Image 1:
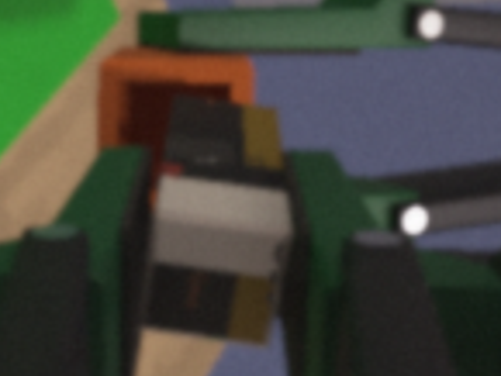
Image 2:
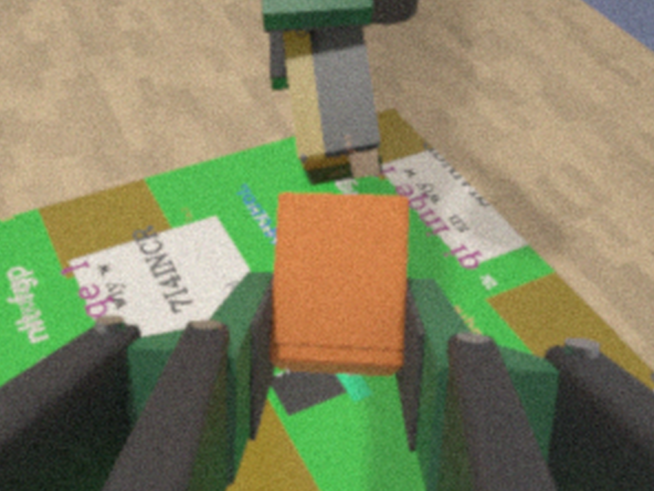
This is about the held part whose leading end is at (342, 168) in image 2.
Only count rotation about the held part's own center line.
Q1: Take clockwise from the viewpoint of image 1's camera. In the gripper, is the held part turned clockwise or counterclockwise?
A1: Clockwise
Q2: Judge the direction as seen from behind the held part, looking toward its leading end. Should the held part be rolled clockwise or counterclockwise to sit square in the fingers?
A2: Counterclockwise
